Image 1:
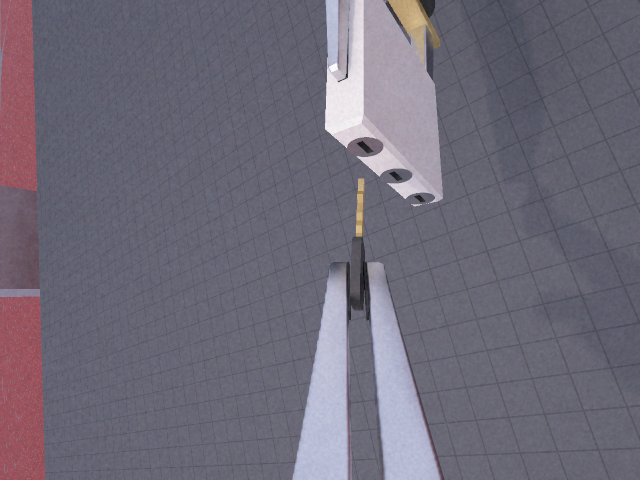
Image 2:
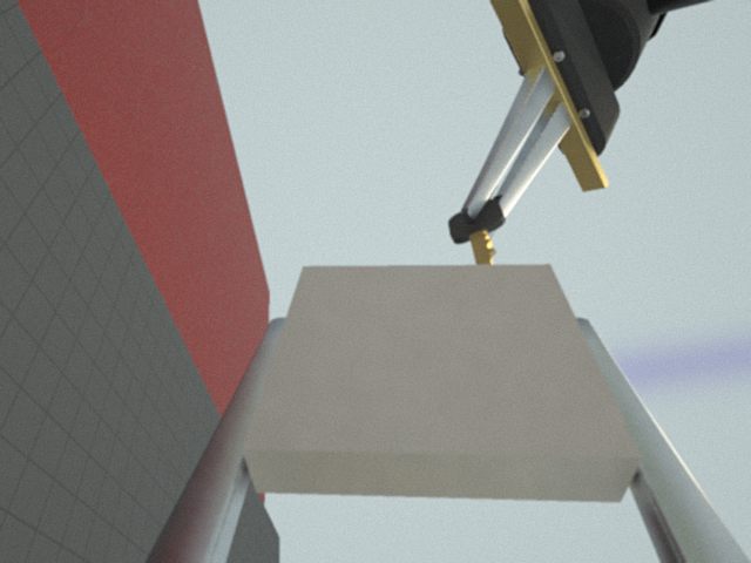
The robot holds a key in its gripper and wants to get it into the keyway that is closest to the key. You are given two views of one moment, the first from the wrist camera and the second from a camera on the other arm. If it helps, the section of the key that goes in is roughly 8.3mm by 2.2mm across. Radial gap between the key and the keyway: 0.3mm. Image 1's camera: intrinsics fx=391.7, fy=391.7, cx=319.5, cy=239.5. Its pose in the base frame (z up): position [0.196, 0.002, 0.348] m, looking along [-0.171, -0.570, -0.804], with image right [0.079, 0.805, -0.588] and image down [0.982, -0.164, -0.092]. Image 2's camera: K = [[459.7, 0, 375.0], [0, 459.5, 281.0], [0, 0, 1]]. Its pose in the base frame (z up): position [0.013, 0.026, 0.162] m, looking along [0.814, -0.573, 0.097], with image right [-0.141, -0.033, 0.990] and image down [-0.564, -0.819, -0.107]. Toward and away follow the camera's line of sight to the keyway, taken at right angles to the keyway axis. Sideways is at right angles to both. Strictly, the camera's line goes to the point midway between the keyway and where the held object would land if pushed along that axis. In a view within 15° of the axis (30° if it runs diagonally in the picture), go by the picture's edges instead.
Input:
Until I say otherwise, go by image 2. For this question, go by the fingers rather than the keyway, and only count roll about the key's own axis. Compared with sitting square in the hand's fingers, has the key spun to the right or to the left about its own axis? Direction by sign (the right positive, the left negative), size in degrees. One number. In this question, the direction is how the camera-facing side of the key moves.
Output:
+6

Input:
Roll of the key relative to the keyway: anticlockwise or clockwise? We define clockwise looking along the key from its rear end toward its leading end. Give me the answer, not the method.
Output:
Clockwise

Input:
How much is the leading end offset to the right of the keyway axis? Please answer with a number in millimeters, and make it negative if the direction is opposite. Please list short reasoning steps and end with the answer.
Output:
Leading end at (488, 265), keyway at (495, 282)
Gap along the axis ≈ 13.6 mm
Pushed straight in, it lands at (494, 286)
Its miss has a component of 2.4 px to the left
Scale that way ≈ 3.01 px/mm
Offset = 2.4 / 3.01 = 0.8 mm
Answer: -0.8

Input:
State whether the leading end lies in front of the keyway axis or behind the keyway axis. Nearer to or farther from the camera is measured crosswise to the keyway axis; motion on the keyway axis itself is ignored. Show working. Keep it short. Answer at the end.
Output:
Image 2: leading end at (488, 265), keyway at (495, 282)
Image 1: leading end at (361, 179), keyway at (365, 147)
Let g be the gap along the axis, d the offset away from image 2's camera, and s the offset to the right in image 2
s ≈ -0.8 mm
In image 2 it looks 6.8 mm out along the axis: 0.6 g - 0.8 d = 6.8
In image 1 it looks 12.1 mm out along the axis: 0.85 g + 0.11 d - 0.52 s = 12.1
Solving: g = 13.5 mm, d = 1.6 mm
Answer: Behind

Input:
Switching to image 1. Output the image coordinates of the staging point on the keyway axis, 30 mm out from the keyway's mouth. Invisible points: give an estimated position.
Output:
(365, 218)

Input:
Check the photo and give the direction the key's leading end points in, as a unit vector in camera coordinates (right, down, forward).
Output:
[0.06, -0.95, 0.31]

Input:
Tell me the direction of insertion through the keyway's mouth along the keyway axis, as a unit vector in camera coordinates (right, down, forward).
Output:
[0.04, -0.95, 0.32]

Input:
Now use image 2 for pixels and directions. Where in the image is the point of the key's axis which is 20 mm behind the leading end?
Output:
(481, 239)

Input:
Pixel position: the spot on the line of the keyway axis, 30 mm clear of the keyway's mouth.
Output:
(483, 238)

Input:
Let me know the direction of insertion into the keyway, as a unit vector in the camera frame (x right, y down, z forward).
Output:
[-0.05, 0.57, -0.82]

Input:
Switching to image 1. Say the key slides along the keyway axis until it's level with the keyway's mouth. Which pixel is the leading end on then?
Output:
(361, 149)

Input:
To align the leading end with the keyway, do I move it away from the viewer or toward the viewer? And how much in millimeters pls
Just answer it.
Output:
1.1 mm toward
